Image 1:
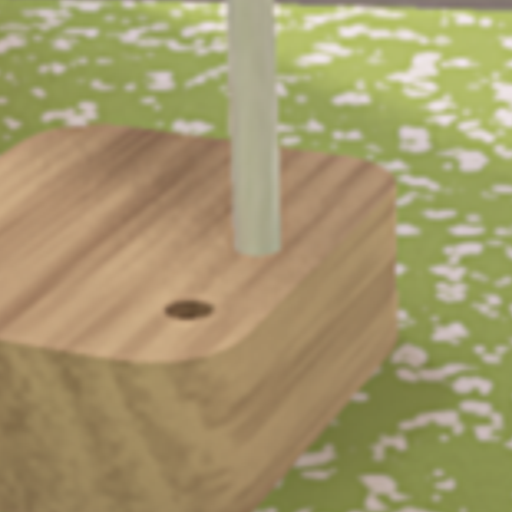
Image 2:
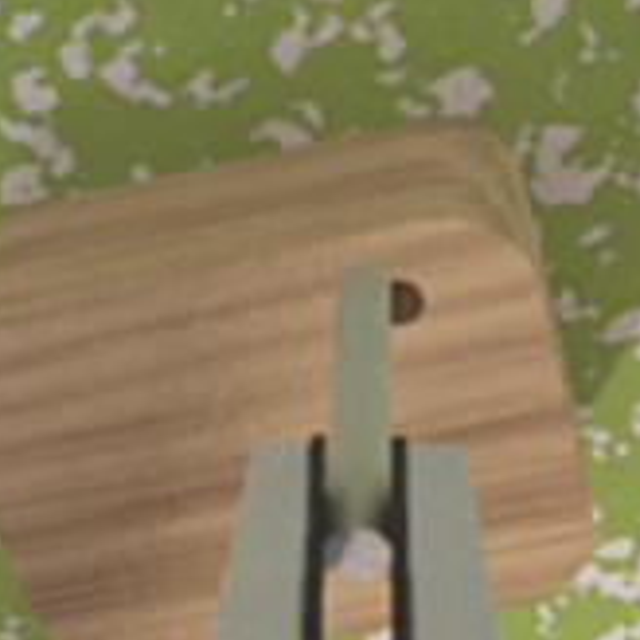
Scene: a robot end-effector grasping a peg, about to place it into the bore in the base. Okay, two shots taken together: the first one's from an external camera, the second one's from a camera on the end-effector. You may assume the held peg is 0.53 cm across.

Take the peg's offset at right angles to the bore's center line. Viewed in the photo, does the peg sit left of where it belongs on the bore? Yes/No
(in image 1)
No

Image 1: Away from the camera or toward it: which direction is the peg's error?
Toward the camera.
